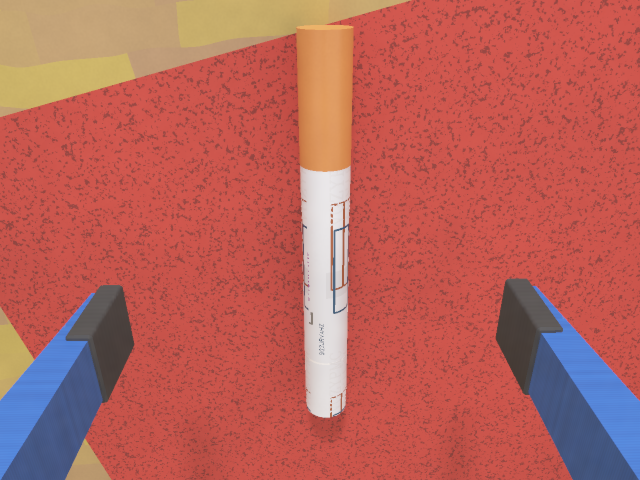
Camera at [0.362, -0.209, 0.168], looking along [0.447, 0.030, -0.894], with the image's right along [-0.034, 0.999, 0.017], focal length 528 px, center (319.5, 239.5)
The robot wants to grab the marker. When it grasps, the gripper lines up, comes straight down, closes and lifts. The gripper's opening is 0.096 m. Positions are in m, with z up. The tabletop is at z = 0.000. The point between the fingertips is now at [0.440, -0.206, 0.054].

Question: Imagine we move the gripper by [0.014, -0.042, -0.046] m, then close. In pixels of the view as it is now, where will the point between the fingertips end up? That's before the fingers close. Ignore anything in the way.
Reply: [191, 268]

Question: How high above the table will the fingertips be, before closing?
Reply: 0.008 m

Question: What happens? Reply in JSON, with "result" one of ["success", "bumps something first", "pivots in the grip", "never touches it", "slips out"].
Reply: {"result": "bumps something first"}
